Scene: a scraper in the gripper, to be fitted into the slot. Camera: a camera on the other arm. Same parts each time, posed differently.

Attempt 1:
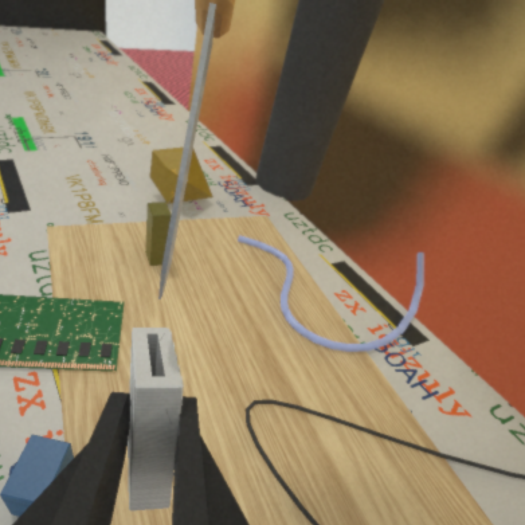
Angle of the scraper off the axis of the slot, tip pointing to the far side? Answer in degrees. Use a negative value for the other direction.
-7

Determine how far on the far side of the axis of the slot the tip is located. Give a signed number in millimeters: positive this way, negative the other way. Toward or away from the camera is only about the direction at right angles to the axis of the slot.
3.5

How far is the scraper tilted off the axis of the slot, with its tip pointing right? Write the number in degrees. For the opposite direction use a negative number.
-6

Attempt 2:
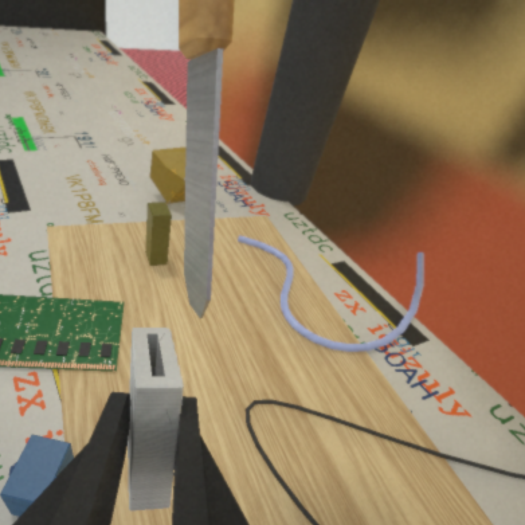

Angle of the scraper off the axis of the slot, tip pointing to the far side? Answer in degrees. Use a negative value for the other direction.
1

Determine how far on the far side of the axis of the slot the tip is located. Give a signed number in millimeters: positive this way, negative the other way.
10.3

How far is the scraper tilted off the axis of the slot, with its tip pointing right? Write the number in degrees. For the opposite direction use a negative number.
5

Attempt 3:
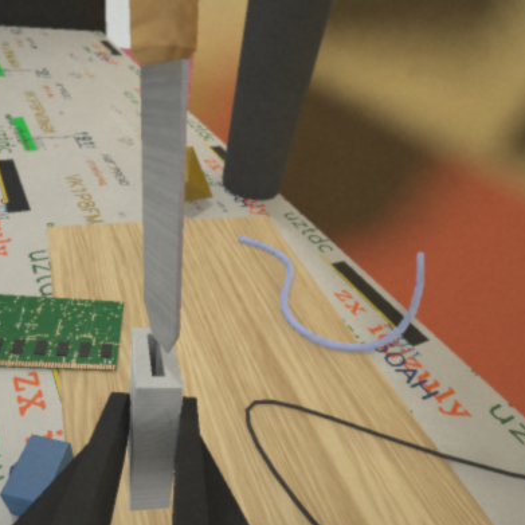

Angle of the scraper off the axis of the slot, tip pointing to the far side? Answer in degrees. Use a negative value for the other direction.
2

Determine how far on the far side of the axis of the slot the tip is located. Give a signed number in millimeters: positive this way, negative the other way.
-3.6

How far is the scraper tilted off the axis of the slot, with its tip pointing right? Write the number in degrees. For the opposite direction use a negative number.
4

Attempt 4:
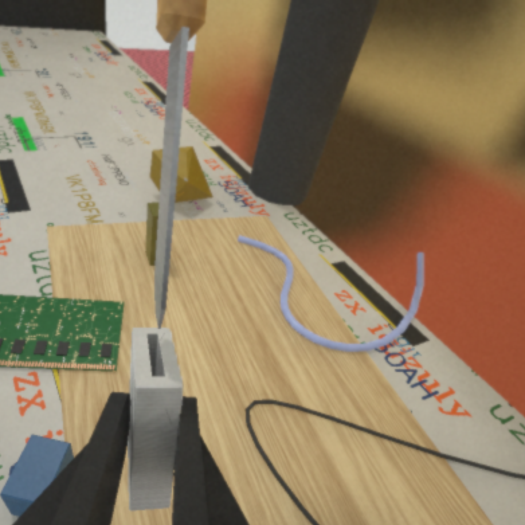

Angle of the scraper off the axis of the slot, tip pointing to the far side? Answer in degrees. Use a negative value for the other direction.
0

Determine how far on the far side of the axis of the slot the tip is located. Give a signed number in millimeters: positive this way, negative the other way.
0.0

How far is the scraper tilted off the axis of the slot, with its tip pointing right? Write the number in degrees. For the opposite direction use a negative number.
0

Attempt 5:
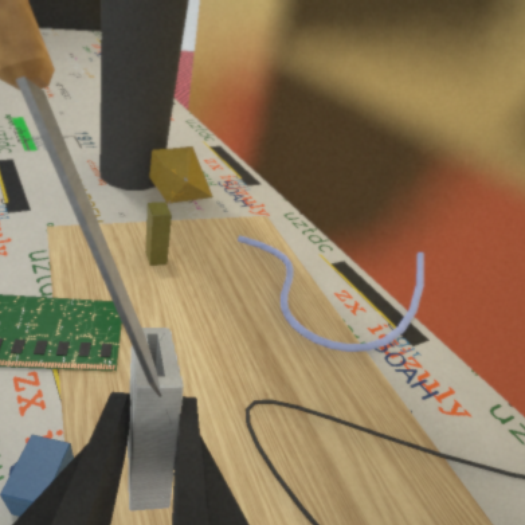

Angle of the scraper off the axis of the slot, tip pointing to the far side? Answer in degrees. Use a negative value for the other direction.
2

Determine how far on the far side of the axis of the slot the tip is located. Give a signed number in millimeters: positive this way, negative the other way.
-18.5

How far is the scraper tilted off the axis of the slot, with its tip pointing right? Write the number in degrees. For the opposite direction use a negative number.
23

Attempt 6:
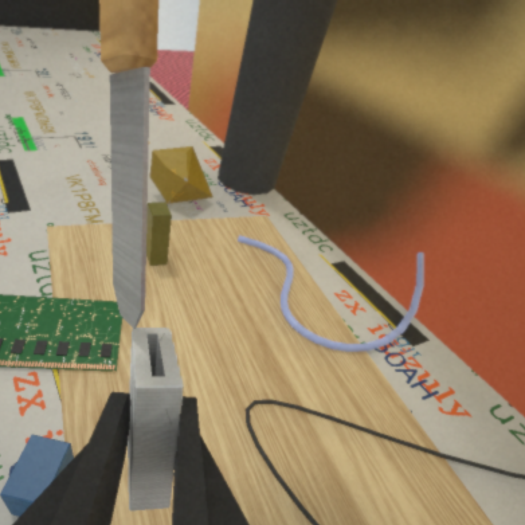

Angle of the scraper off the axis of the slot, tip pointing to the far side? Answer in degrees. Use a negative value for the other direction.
-1

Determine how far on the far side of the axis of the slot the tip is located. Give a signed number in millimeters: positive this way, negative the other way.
10.0

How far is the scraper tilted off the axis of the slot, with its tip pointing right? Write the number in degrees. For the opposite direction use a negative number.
2

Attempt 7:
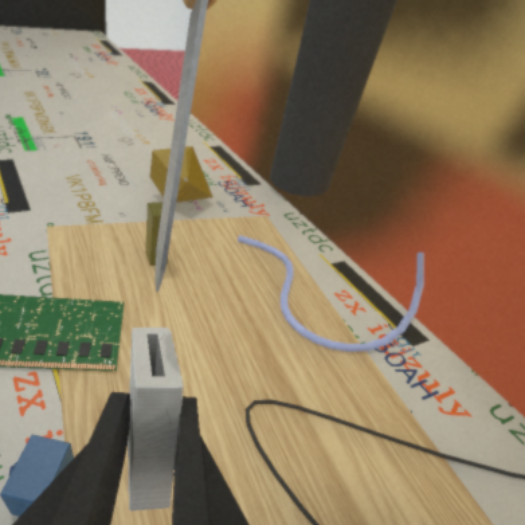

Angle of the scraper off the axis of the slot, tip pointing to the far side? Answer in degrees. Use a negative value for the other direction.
-1

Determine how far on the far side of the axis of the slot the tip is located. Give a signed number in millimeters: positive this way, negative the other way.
5.5

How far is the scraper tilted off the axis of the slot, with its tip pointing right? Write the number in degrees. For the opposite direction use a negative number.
-4
